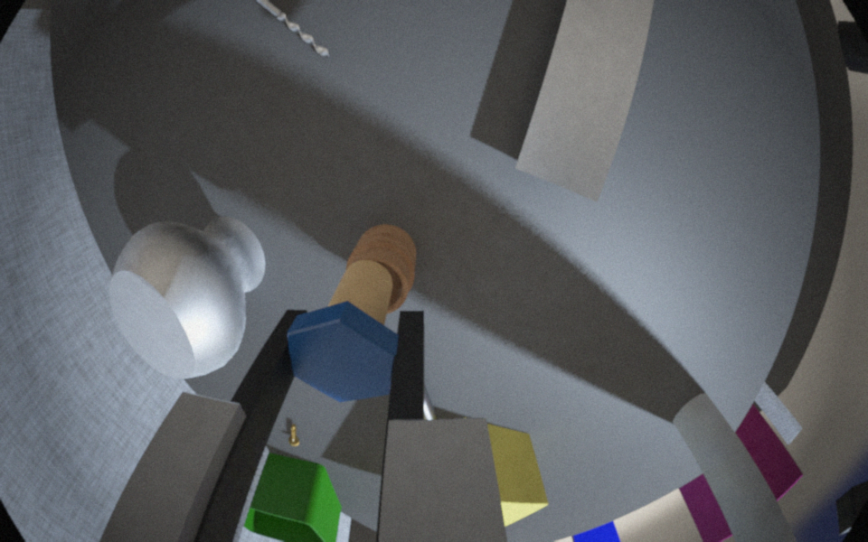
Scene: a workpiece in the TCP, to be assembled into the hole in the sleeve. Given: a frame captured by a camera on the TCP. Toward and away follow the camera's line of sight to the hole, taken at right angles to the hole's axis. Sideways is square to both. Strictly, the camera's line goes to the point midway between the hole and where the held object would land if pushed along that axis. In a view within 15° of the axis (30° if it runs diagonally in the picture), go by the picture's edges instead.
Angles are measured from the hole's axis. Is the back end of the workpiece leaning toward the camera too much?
No
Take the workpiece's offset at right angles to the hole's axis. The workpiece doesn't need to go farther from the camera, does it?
Yes, it does.
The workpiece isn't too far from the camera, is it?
No, it isn't.
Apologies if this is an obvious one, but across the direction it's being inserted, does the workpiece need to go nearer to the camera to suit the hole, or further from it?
further
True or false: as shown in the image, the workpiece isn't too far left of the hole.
False
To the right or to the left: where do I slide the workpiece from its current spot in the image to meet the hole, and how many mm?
To the right, 3 mm
